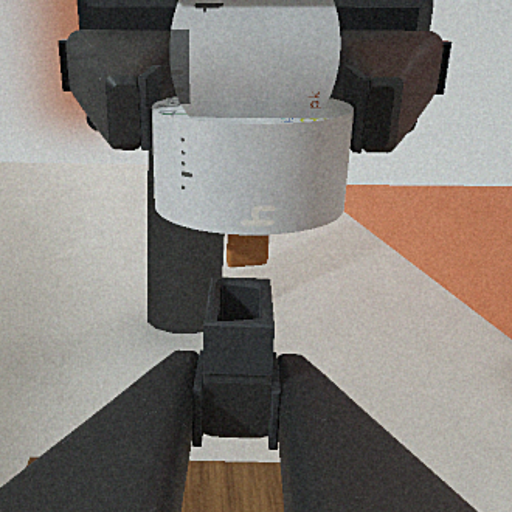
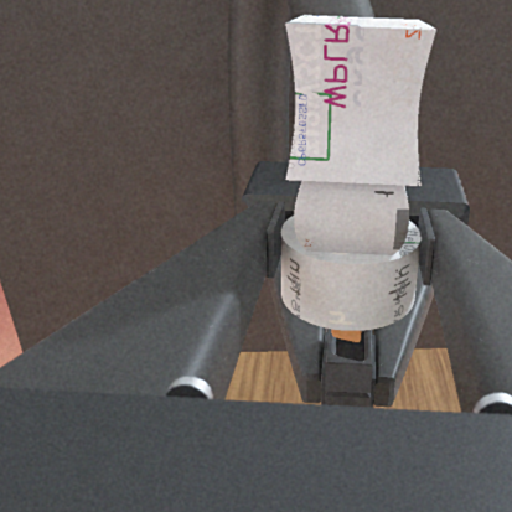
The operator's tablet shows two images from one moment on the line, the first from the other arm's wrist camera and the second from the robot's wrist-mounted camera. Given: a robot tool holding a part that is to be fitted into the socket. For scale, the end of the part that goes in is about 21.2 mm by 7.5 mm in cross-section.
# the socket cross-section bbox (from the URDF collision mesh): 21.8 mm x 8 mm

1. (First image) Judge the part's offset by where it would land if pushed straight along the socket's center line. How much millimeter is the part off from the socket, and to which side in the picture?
1.1 mm to the right

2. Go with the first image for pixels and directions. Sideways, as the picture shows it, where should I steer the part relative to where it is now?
Further left

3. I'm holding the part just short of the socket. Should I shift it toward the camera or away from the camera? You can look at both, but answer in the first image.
I should shift it toward the camera.

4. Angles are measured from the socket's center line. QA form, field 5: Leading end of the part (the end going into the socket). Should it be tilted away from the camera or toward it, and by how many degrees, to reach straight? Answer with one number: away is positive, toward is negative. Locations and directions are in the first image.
-3°

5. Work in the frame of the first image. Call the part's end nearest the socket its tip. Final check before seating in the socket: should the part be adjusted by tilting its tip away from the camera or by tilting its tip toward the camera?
It should be adjusted by tilting its tip 3° toward the camera.

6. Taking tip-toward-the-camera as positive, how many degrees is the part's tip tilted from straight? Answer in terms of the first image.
-3 degrees
